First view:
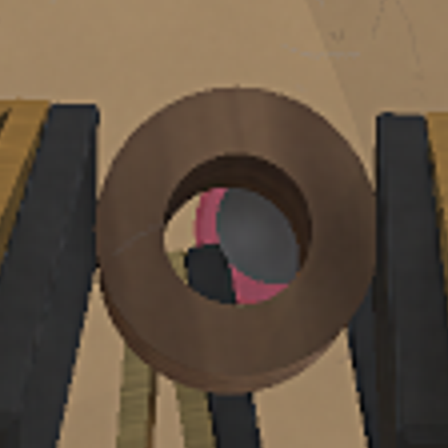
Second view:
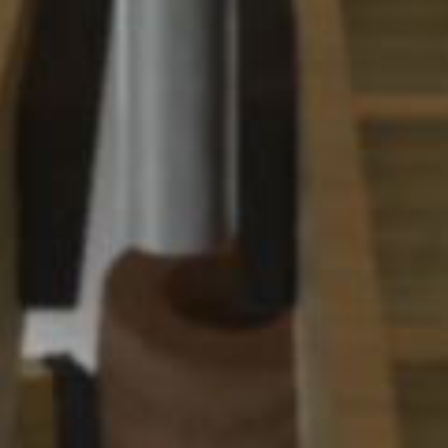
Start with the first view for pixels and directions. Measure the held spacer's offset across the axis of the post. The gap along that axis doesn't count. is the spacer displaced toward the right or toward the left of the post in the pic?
toward the left

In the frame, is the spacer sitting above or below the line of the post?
Below

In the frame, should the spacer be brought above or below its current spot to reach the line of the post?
Above

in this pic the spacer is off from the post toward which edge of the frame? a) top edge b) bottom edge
b

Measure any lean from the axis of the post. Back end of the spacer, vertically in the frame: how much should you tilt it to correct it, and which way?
8°, down

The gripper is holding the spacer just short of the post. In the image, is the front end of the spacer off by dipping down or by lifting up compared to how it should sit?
down

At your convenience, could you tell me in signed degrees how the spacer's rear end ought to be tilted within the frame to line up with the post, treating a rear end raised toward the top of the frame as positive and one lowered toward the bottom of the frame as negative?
-8°

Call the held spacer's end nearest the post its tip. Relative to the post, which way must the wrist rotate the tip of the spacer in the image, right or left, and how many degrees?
Right, 3 degrees
